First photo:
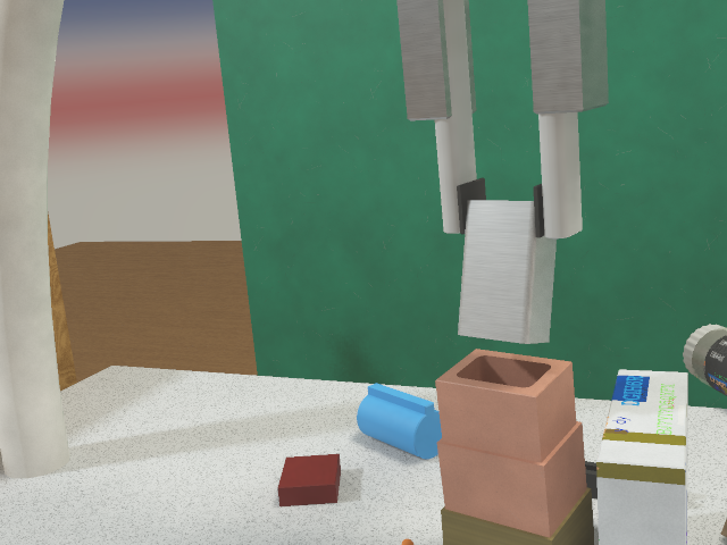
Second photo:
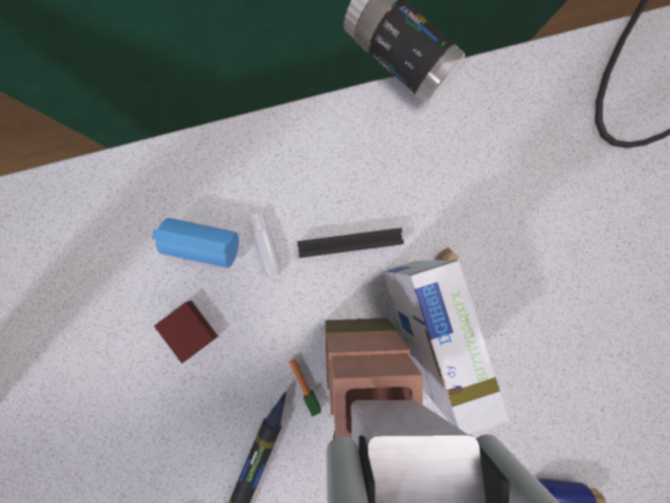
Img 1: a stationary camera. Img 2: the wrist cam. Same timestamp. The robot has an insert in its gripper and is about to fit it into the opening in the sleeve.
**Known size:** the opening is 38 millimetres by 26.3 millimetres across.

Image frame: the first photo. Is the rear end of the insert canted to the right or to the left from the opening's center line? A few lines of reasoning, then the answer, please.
Tip at (503, 338)
50 mm back along its center line: (511, 228)
If it were straight, that would be at (492, 231)
The difference has a component of 19.1 px to the right
At about 2.29 px/mm, that's 19.1 / 2.29 = 8.3 mm
Its rear end leans asin(8.3 / 50) = 10° that way, so its tip points to the left
Answer: right
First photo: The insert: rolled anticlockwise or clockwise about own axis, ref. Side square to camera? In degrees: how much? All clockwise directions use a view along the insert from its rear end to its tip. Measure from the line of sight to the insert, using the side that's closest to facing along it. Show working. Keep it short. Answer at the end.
Across its tip, its midline runs from (469, 333) to (539, 343)
Square to the camera, that would run from (463, 334) to (543, 341)
So it's rolled about 29° clockwise
Answer: clockwise, 29 degrees
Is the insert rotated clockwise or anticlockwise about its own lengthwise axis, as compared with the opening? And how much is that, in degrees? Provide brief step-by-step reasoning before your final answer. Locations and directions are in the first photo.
Across its tip, its midline runs from (469, 333) to (539, 343)
Matched to the opening, that would run from (468, 333) to (539, 343)
So it's rolled about 2° clockwise
Answer: clockwise, 2 degrees
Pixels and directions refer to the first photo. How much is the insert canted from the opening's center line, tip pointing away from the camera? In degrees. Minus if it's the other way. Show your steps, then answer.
If it were straight, the insert would be seen about 68° from end-on
It's seen about 85° from end-on
Its rear end leans 85 - 68 = 17° further from the camera, so its tip points nearer to the camera
Answer: -17
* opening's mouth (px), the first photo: (503, 370)
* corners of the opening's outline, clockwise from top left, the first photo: (453, 376), (480, 354), (554, 364), (529, 388)
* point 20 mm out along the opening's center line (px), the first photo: (499, 330)
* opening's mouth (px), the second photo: (379, 410)
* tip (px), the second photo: (386, 426)
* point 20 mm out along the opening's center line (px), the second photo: (387, 433)
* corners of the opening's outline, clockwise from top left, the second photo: (344, 388), (412, 386), (413, 431), (346, 434)
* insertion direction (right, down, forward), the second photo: [-0.02, -0.06, 1.00]
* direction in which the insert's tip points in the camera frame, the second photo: [-0.02, 0.28, 0.96]
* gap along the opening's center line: 15.8 mm
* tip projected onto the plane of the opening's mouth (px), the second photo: (380, 408)
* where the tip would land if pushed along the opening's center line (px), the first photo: (506, 370)
